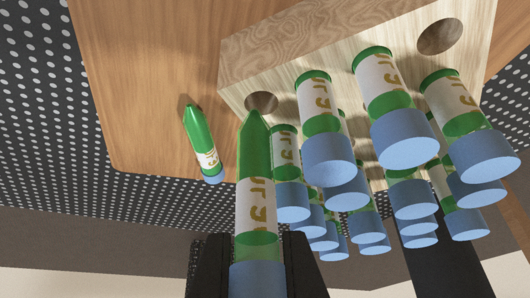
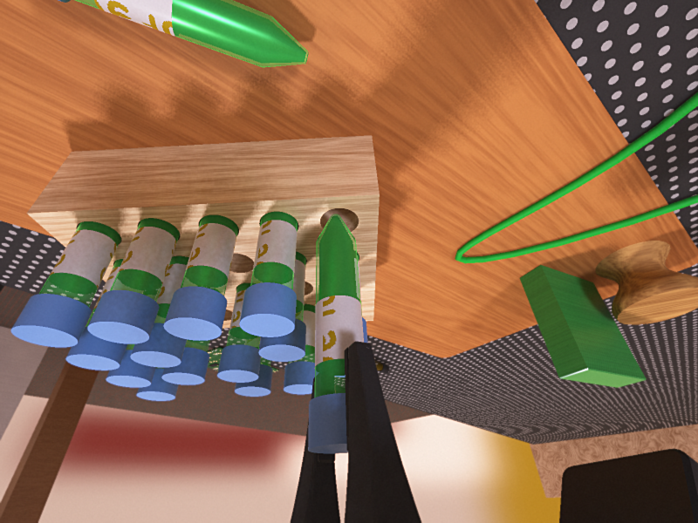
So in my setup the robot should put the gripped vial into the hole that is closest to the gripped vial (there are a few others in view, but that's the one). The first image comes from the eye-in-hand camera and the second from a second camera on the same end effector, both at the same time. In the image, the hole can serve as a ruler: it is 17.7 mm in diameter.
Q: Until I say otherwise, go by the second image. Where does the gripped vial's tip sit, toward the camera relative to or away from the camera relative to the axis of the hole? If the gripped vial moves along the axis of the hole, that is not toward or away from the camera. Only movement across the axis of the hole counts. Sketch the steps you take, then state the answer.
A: The second image: tip at (335, 217), hole at (339, 222)
The first image: tip at (254, 110), hole at (261, 103)
Let g be the gap along the axis, d the offset away from the second image's camera, and s the offset to the right in the second image
s ≈ -1.8 mm
In the second image it looks -2.2 mm out along the axis: 0.73 g + 0.68 d + 0.01 s = -2.2
In the first image it looks -3.8 mm across the axis (right is positive): 0.93 d - 0.37 s = -3.8
Solving: g = 1.5 mm, d = -4.8 mm
Answer: Toward
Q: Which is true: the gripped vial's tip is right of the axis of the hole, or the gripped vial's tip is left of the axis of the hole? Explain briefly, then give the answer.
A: Tip at (335, 217), hole at (339, 222)
Gap along the axis ≈ 1.5 mm
Pushed straight in, it lands at (335, 214)
Its miss has a component of 4.0 px left
Scale that way ≈ 2.22 px/mm
Offset = 4.0 / 2.22 = 1.8 mm
Answer: Left
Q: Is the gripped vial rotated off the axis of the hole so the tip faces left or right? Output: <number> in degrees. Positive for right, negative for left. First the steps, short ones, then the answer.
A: Tip at (335, 217)
50 mm back along its center line: (338, 320)
If it were straight, that would be at (337, 319)
The difference has a component of 1.7 px right
At about 2.82 px/mm, that's 1.7 / 2.82 = 0.6 mm
Its tail end leans asin(0.6 / 50) = 1° that way, so its tip points left
Answer: -1
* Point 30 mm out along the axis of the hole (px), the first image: (263, 151)
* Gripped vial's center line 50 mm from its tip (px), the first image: (255, 197)
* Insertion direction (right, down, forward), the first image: [-0.04, -0.81, 0.59]
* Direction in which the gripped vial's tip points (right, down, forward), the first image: [-0.03, -0.80, 0.60]
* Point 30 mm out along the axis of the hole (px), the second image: (340, 276)
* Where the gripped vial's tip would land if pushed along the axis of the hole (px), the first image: (254, 108)
